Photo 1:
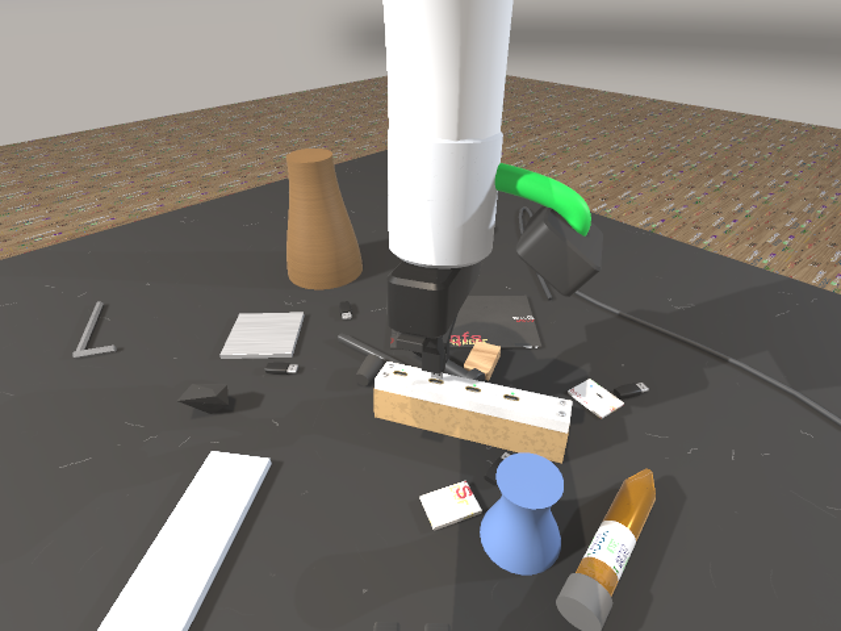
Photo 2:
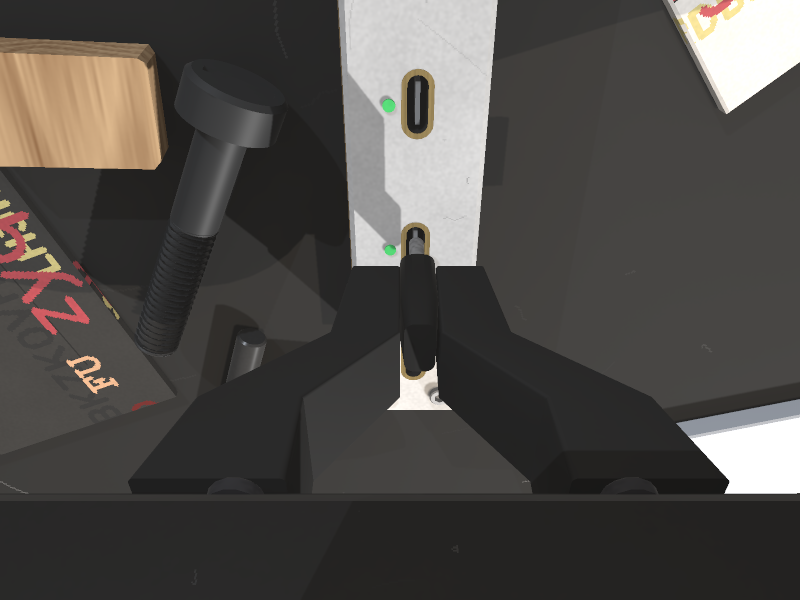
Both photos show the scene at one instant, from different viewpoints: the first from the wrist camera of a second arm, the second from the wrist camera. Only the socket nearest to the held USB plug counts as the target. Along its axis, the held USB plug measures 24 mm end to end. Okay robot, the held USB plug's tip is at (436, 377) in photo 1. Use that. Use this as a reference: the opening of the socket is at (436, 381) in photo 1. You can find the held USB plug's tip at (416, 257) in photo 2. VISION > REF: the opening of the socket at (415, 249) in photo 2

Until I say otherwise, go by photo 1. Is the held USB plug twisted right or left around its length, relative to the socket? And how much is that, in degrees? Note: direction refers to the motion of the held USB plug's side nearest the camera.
0°

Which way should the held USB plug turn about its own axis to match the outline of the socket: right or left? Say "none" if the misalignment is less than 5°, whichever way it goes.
none

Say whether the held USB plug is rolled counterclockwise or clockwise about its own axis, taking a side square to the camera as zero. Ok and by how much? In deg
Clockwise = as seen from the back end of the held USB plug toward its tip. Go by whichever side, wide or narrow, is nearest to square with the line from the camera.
Unclear from this view: somewhere between 40° clockwise and 2° counterclockwise. I'd look again from closer, or from another side.

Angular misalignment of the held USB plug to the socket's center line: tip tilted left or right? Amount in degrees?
0°

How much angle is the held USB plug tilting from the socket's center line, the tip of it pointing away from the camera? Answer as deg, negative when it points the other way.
0
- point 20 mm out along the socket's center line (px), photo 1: (437, 356)
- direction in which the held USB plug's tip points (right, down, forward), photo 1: [-0.02, 0.87, 0.49]
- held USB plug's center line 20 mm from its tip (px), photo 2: (419, 329)
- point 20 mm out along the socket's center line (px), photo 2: (417, 318)
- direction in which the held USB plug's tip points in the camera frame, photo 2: [0.00, -0.58, 0.81]
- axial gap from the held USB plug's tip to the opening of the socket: 3 mm
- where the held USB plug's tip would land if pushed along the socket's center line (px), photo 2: (415, 247)
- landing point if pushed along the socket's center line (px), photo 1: (436, 381)
